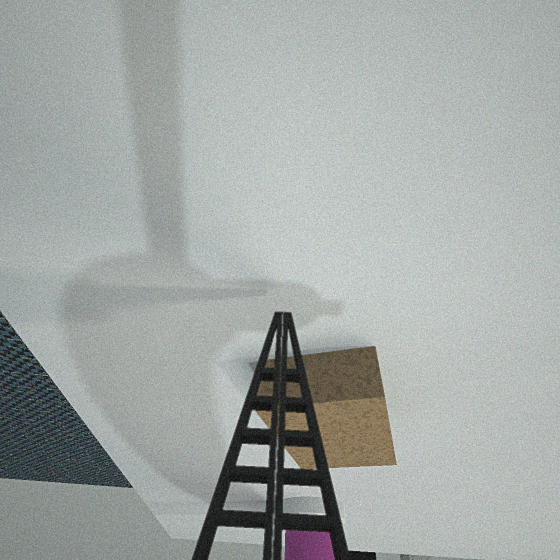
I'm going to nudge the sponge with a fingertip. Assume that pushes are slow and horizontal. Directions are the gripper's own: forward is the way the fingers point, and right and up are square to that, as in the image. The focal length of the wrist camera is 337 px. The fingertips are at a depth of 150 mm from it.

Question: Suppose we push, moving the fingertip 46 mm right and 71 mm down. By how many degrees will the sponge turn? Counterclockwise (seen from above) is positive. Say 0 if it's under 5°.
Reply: -16

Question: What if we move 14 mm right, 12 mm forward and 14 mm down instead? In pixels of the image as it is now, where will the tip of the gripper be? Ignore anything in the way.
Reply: [311, 314]

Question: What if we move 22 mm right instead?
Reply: [331, 317]
